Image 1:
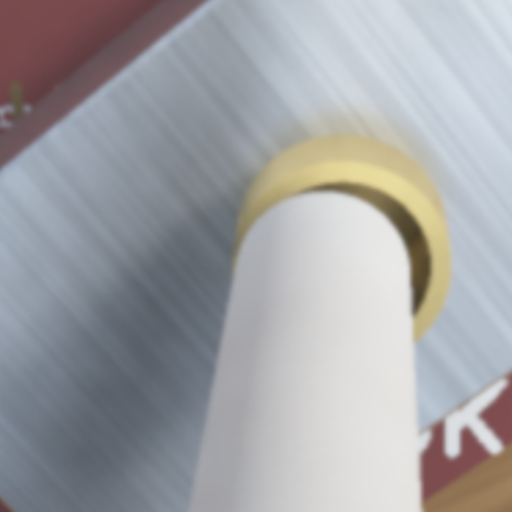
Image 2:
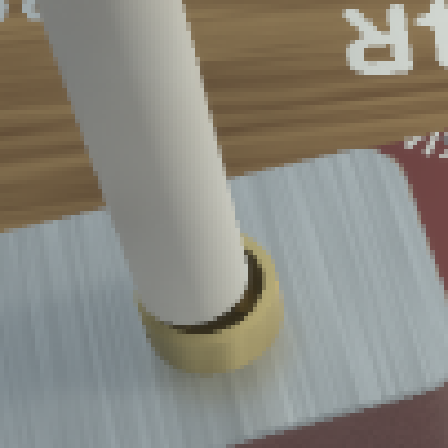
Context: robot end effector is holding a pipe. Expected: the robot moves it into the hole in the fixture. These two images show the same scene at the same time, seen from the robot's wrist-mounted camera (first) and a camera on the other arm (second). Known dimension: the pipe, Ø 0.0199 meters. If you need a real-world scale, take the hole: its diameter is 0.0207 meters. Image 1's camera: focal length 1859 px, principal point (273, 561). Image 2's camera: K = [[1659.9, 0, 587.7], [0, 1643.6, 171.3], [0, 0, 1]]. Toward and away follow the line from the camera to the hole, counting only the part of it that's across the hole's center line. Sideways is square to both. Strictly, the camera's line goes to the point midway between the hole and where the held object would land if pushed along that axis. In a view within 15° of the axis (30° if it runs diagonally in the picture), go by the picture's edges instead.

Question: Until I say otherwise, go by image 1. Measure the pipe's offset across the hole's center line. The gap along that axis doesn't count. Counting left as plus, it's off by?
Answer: 2.2 mm
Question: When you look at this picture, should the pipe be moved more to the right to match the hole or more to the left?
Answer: right
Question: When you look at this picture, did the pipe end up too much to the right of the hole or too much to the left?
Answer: left
